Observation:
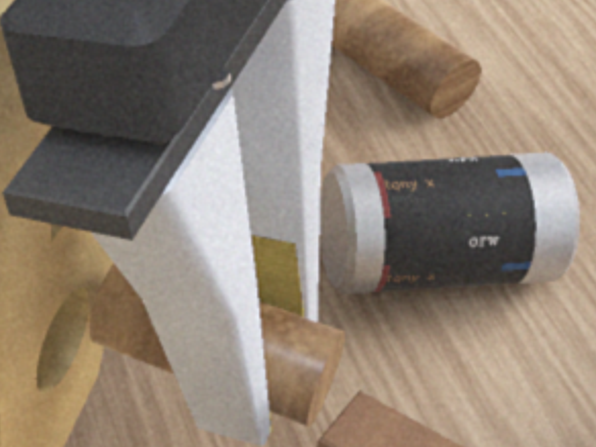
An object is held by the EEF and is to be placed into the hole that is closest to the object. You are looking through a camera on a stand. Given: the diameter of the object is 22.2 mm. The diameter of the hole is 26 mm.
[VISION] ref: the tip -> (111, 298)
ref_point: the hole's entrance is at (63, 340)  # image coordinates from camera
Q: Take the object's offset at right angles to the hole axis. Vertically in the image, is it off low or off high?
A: High

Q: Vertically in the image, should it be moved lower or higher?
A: Lower

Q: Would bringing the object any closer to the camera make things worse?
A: No

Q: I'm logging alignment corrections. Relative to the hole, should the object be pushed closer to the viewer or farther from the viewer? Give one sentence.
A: It should be pushed closer to the viewer.
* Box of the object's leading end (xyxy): [89, 253, 131, 343]
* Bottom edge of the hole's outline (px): (43, 393)
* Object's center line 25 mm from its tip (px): (210, 335)
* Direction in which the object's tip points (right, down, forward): [-0.87, -0.33, 0.38]
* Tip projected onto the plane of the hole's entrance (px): (91, 291)
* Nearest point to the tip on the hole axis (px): (83, 348)
